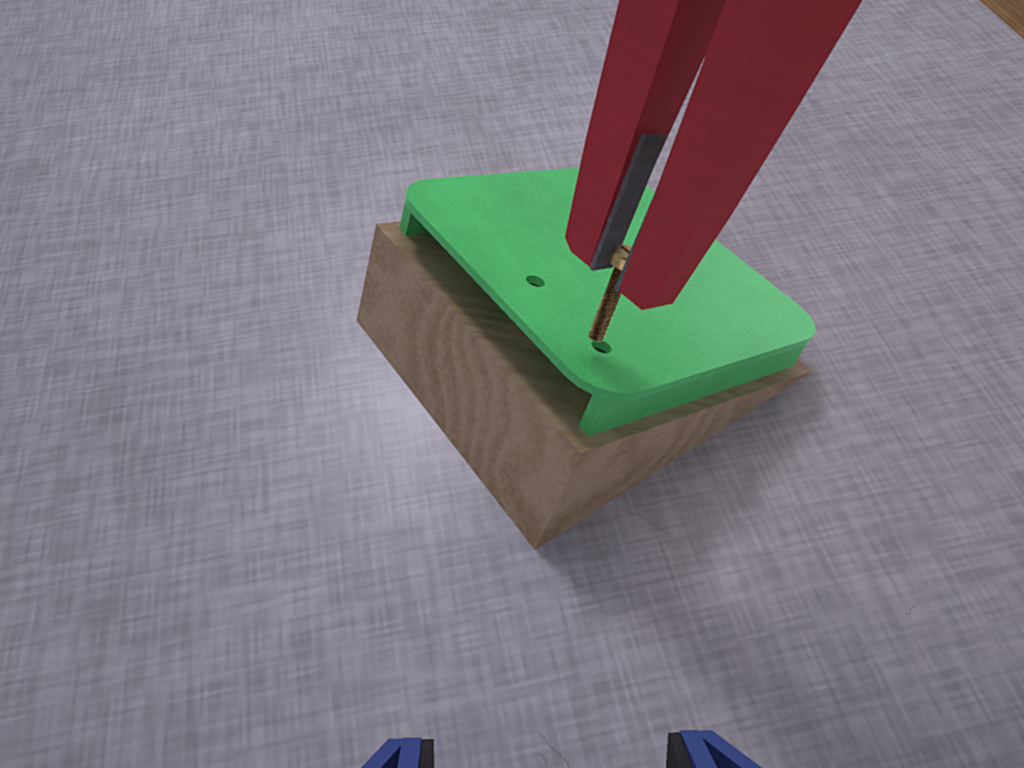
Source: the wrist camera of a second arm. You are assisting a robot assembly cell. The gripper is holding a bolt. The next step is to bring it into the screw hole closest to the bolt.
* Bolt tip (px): [595, 337]
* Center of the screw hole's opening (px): [601, 346]
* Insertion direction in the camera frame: [-0.27, 0.74, 0.62]
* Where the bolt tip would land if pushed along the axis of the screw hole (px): [589, 351]

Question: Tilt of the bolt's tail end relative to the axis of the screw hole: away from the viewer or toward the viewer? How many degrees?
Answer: 1.4° away

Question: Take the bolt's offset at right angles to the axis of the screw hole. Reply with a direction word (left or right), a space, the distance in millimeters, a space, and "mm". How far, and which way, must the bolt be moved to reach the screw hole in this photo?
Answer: right 1.7 mm

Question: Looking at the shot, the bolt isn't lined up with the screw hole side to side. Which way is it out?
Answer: Left

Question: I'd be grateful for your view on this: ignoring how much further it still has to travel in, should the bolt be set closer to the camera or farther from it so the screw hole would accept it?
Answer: farther

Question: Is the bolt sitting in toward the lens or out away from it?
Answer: in

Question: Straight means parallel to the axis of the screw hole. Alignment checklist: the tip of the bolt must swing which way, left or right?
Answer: left

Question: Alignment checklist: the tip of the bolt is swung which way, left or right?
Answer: right
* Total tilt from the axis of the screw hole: 2.0°
